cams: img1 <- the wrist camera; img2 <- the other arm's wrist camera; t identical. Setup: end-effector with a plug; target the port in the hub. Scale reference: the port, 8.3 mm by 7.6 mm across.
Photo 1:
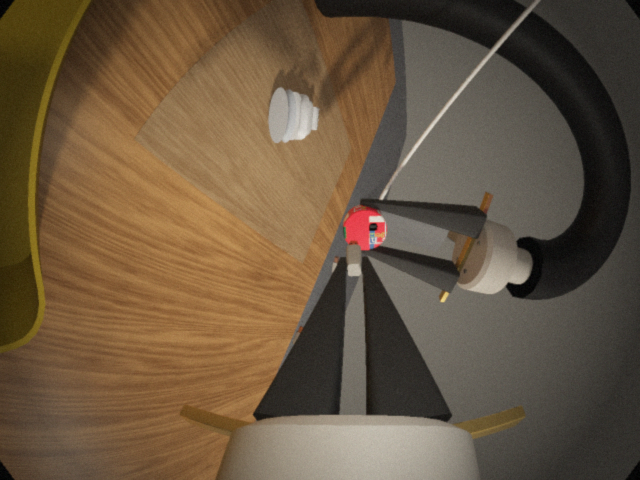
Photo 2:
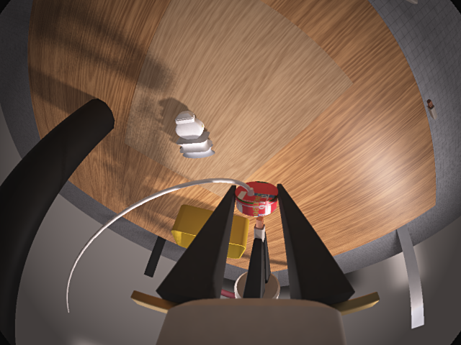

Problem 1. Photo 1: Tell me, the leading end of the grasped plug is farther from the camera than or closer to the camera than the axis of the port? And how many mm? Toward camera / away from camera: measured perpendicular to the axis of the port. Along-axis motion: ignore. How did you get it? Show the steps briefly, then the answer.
Photo 1: leading end at (353,244), port at (373,227)
Photo 2: leading end at (259,218), port at (251,208)
Let g be the gap along the axis, d the offset away from photo 1's camera, and s the offset to the right in photo 1
s ≈ -18.9 mm
In photo 1 it looks 10.5 mm out along the axis: 0.39 g + 0.91 d + 0.1 s = 10.5
In photo 2 it looks 11.8 mm out along the axis: 0.82 g + 0.23 d + 0.53 s = 11.8
Solving: g = 25.9 mm, d = 2.5 mm
Answer: farther, 2.5 mm
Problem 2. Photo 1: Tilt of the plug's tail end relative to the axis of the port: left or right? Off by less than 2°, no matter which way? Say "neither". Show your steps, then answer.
Leading end at (353,244)
30 mm back along its center line: (354,263)
If it were straight, that would be at (354,263)
The difference has a component of 0.0 px left
At about 1.38 px/mm, that's 0.0 / 1.38 = 0.0 mm
Its tail end leans asin(0.0 / 30) = 0° that way
Answer: neither
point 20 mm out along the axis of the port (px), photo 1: (375,236)
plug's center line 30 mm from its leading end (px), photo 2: (259,236)
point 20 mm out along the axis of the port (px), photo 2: (251,223)
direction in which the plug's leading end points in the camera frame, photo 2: [-0.08, -0.92, -0.39]
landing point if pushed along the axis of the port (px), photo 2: (259,198)
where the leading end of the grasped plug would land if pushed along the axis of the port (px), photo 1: (353,231)
